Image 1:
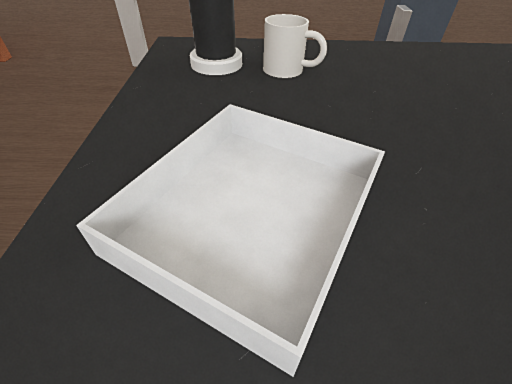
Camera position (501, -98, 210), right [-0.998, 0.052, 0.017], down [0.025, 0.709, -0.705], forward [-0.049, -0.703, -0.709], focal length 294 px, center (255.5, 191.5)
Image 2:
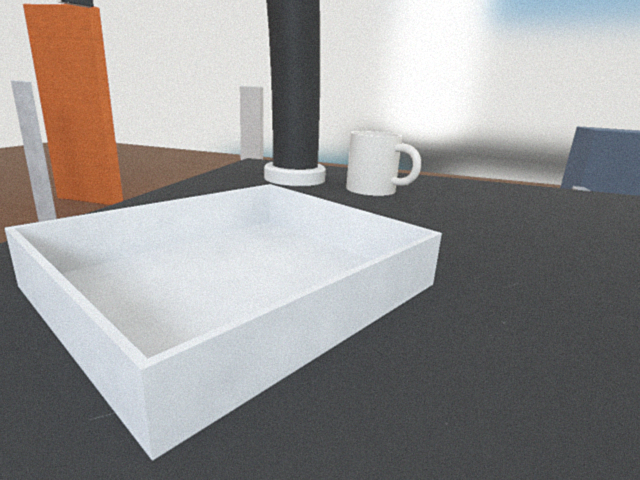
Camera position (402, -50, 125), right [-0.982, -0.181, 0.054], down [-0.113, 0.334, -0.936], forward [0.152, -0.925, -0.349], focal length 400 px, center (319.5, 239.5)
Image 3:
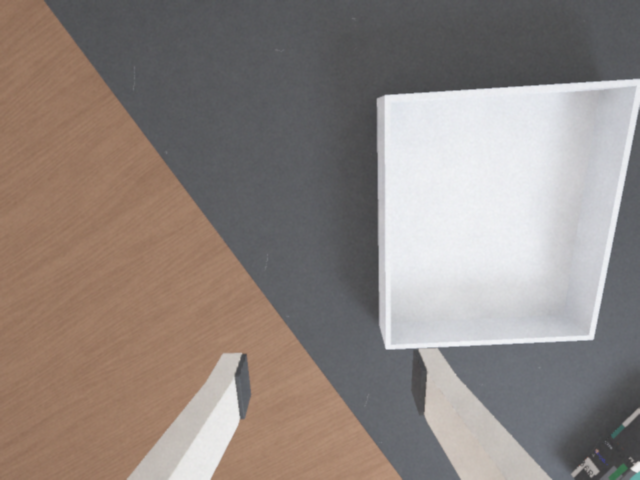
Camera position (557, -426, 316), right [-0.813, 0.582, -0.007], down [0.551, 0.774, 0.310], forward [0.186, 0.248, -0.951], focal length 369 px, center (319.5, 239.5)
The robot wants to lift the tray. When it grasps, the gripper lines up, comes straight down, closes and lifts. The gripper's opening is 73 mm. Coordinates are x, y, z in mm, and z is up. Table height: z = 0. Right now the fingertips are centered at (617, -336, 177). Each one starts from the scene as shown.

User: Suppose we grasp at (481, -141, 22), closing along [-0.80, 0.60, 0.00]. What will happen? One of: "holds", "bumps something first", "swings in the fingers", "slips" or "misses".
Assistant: bumps something first

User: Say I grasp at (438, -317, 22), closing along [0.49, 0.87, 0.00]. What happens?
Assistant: A finger hits the tray on the way in.

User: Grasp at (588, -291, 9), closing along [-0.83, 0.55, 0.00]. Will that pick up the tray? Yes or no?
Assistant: Yes

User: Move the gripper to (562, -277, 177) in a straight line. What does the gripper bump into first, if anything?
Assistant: Nothing

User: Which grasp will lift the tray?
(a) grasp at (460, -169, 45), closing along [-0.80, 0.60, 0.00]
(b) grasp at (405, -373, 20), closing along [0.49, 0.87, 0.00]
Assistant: (b)

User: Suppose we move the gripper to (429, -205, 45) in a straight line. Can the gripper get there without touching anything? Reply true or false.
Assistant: true

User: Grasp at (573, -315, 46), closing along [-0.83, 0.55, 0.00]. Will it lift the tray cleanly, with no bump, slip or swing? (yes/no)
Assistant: no

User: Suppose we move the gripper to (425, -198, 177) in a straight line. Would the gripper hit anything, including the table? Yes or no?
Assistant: No
